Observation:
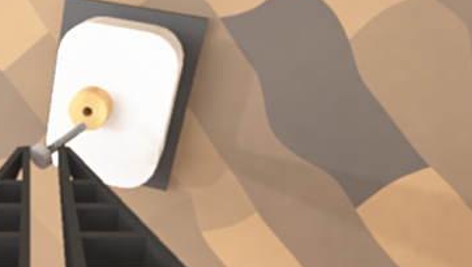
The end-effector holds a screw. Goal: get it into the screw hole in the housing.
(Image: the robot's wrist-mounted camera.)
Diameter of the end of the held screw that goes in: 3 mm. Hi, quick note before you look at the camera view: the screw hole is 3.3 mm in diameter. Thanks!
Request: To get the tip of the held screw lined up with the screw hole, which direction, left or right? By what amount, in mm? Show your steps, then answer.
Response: Leading end at (84, 125), screw hole at (87, 111)
Gap along the axis ≈ 5.7 mm
Pushed straight in, it lands at (88, 119)
Its miss has a component of 1.7 px right
Scale that way ≈ 3.2 px/mm
Offset = 1.7 / 3.2 = 0.5 mm
Final answer: Left, 0.5 mm
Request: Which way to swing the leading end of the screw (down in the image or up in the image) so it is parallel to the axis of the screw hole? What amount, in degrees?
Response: Down, 17 degrees
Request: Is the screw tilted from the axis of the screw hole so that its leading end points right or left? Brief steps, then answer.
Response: Leading end at (84, 125)
10 mm back along its center line: (60, 142)
If it were straight, that would be at (75, 136)
The difference has a component of 15.6 px left
At about 3.38 px/mm, that's 15.6 / 3.38 = 4.6 mm
Its tail end leans asin(4.6 / 10) = 27° that way, so its leading end points right
Final answer: Right
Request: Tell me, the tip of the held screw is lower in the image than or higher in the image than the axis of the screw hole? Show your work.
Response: Leading end at (84, 125), screw hole at (87, 111)
Gap along the axis ≈ 5.7 mm
Pushed straight in, it lands at (88, 119)
Its miss has a component of 8.0 px down in the image
Scale that way ≈ 3.13 px/mm
Offset = 8.0 / 3.13 = 2.6 mm
Final answer: Lower
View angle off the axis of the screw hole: 22 degrees
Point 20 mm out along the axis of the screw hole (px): (69, 131)
